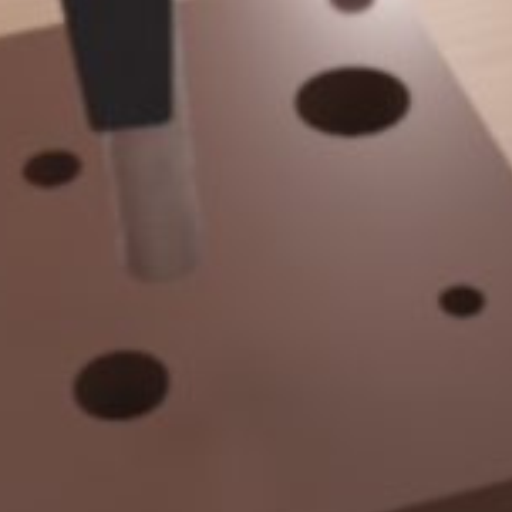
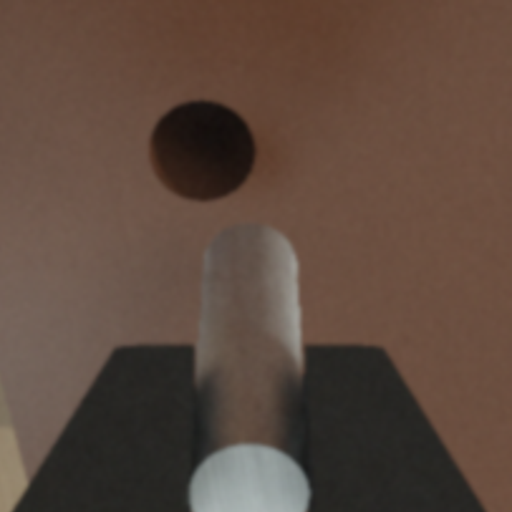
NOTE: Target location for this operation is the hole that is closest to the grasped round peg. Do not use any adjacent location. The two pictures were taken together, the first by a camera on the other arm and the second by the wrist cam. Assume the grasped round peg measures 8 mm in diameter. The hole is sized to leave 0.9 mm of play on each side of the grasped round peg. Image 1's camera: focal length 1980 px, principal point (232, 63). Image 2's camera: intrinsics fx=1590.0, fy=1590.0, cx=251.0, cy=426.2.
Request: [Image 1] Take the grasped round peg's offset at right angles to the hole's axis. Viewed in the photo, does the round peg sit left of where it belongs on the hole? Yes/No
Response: No
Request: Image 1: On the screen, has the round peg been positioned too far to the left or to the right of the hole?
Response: It has been positioned too far to the right.
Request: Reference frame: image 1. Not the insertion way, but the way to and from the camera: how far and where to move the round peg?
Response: 4 mm closer to the camera
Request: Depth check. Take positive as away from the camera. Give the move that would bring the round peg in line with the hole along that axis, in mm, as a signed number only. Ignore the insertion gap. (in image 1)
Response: -4
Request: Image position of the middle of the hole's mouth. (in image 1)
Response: (121, 385)
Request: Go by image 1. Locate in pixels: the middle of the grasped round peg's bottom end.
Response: (161, 255)
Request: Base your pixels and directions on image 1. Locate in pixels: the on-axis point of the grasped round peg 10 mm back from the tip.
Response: (152, 175)
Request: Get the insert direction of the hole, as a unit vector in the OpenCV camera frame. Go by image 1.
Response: [0.07, 0.80, 0.59]
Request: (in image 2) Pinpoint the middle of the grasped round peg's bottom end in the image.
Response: (249, 265)
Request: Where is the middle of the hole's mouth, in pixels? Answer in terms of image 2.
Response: (202, 151)
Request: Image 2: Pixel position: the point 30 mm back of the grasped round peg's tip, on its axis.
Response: (249, 450)
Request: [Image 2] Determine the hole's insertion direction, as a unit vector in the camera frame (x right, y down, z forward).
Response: [0.00, -0.52, 0.85]
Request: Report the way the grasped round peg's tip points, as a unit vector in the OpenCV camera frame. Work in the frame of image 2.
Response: [0.00, -0.52, 0.85]
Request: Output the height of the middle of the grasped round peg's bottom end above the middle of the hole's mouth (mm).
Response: 12 mm
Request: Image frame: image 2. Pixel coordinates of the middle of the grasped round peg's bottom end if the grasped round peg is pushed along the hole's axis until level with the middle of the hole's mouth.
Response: (249, 207)
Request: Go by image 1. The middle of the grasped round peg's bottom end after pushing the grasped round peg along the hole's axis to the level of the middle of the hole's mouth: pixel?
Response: (172, 346)
